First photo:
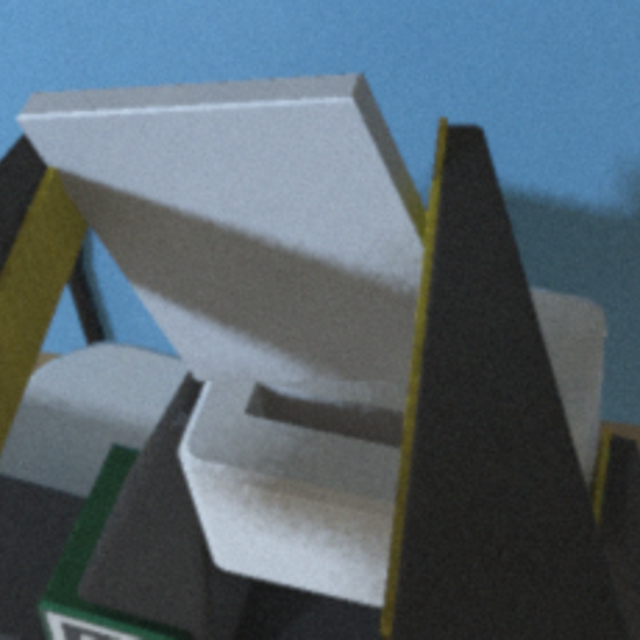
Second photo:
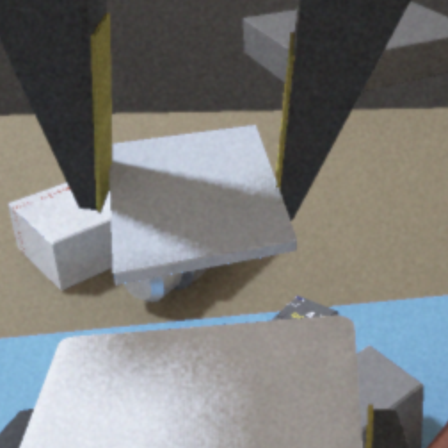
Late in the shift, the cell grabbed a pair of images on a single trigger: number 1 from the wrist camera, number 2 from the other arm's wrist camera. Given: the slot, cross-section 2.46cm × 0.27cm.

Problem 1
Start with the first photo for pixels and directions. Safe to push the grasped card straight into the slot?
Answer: Not yet. Swing the grasped card's tail end 12.5 degrees to the right and 6.4 degrees nearer to the camera, pivoting on its leading end. Roll it 3.6 degrees clockwise, as seen from its tail end. Move the grasped card 2.7 mm to the right and 1.4 mm further from the camera. Then slide it straight in.

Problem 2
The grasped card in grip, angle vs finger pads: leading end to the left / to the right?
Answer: right

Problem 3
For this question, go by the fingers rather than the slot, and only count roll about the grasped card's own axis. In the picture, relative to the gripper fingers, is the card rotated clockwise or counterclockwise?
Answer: It's rotated clockwise.

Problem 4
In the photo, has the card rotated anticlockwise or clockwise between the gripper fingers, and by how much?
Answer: It has rotated 6.6° clockwise between the fingers.
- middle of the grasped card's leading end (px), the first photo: [342, 368]
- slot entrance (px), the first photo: [386, 426]
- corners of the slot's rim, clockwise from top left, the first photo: [256, 381], [531, 439], [524, 475], [243, 414]
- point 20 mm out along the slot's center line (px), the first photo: [368, 297]
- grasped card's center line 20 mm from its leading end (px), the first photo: [250, 209]
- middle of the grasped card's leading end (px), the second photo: [209, 262]
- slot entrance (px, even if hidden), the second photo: [213, 356]
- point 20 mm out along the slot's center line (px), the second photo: [229, 245]
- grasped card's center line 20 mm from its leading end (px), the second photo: [192, 178]
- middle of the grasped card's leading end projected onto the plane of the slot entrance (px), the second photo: [195, 343]
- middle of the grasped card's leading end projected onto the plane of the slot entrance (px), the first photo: [357, 455]

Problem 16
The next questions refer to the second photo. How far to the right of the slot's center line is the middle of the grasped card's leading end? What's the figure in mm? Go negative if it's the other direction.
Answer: -2.3

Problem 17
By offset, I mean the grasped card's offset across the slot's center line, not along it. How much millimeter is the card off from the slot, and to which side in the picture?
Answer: 2.3 mm to the left
